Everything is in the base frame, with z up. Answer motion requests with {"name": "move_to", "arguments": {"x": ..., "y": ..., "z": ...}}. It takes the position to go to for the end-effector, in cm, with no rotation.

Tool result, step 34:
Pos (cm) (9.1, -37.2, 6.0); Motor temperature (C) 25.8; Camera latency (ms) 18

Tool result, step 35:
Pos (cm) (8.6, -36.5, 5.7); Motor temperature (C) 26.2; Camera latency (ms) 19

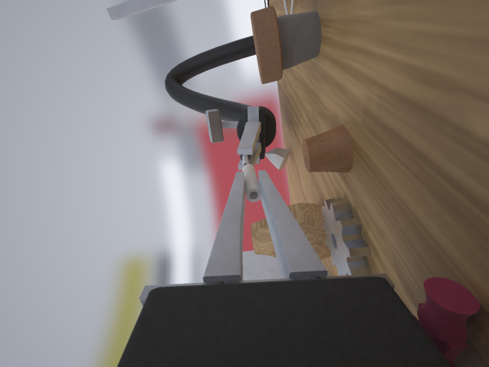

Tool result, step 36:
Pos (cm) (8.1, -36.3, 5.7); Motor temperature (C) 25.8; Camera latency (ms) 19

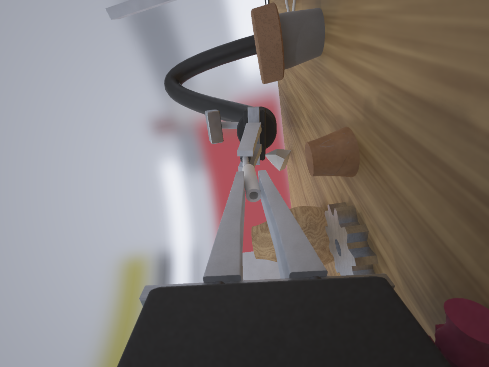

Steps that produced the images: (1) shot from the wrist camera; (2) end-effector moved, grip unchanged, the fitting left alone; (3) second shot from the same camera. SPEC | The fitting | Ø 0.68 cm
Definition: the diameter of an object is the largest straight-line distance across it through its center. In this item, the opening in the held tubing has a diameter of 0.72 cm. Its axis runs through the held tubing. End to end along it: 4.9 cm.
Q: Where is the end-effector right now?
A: (8.1, -36.3, 5.7)
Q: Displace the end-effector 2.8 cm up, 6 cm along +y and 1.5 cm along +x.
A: {"name": "move_to", "arguments": {"x": 9.6, "y": -30.3, "z": 8.5}}
